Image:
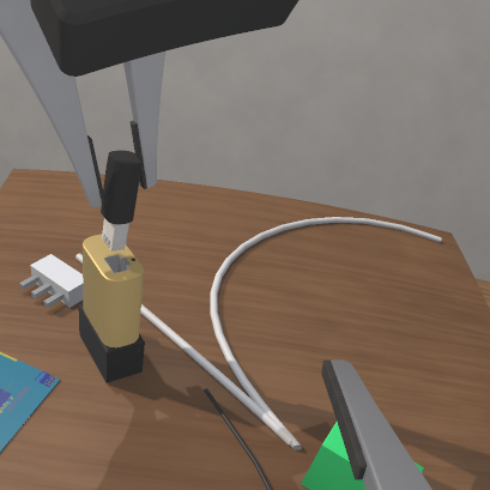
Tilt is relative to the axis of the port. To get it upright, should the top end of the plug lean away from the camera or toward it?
toward
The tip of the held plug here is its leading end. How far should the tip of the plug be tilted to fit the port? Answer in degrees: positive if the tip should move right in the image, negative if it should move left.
+5°
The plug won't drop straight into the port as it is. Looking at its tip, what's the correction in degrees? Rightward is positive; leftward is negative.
+5°
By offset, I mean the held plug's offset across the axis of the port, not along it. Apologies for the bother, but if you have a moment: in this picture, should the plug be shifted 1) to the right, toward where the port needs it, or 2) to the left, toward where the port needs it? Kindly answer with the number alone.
1
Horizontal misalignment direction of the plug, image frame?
left
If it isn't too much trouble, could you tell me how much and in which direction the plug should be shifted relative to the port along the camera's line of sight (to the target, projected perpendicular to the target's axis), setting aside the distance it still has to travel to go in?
4.3 mm toward the camera
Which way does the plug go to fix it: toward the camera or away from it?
Toward the camera, 4.3 mm.
